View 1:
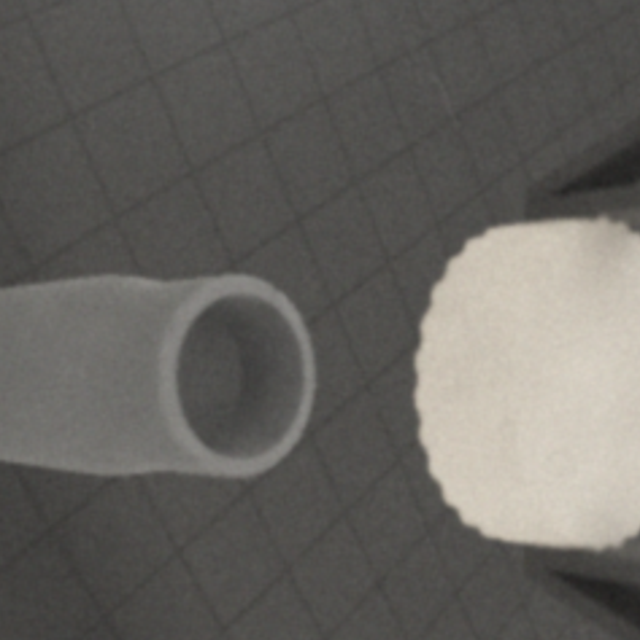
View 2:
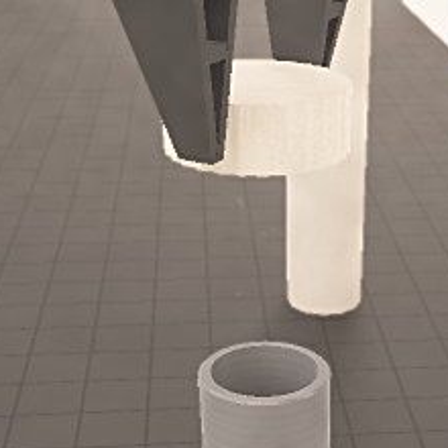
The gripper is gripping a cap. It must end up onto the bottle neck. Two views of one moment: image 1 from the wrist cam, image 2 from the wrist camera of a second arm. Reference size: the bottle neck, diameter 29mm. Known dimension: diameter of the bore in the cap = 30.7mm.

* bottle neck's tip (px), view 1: x=243, y=376
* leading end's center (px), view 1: x=519, y=383
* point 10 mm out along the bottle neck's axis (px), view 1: x=290, y=377
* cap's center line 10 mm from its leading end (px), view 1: x=594, y=383
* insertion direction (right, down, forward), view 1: [-0.77, 0.00, 0.64]
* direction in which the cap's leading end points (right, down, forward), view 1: [-0.77, 0.00, 0.64]
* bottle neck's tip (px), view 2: x=264, y=370
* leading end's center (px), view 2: x=258, y=147
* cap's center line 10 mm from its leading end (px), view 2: x=256, y=92
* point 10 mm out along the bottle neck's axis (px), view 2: x=263, y=328
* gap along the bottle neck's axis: 48.0 mm
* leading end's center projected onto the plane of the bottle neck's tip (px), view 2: x=263, y=368
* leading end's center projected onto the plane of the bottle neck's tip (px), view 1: x=246, y=380
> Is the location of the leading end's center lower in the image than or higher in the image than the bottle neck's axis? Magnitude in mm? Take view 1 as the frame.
0.5 mm lower
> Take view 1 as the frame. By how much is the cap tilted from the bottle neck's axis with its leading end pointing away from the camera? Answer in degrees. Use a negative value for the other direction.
0
